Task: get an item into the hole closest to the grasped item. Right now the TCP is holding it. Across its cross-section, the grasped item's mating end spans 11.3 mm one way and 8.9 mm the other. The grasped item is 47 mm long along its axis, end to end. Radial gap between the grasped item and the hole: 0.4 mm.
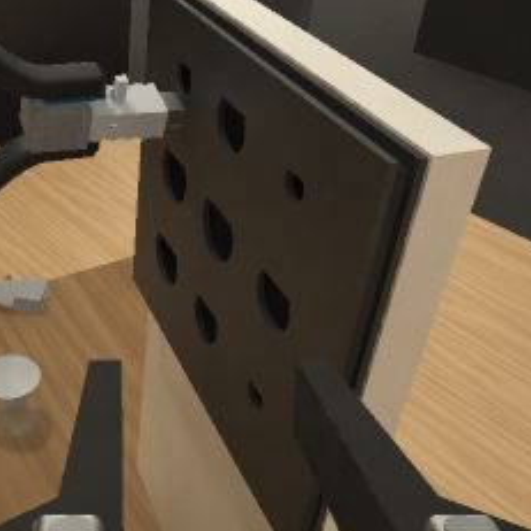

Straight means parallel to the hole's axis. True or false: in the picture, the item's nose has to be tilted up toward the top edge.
True

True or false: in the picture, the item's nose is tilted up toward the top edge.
False

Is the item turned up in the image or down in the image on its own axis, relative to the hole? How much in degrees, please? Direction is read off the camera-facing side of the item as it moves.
Unclear from this view: probably between 8° down and 38° down. I'd look again from closer, or from another side.

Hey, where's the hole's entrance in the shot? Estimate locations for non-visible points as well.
(182, 76)

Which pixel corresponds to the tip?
(178, 109)

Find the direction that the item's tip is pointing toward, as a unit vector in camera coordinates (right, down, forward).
[0.94, -0.09, 0.32]

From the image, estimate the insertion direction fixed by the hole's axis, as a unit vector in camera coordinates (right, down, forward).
[0.95, -0.13, 0.29]

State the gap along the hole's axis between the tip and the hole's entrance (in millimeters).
2.6

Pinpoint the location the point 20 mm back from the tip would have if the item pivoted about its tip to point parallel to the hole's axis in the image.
(116, 115)

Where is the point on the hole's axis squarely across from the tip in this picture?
(174, 77)

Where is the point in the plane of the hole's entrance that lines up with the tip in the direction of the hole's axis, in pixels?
(185, 108)

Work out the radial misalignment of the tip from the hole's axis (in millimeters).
9.7
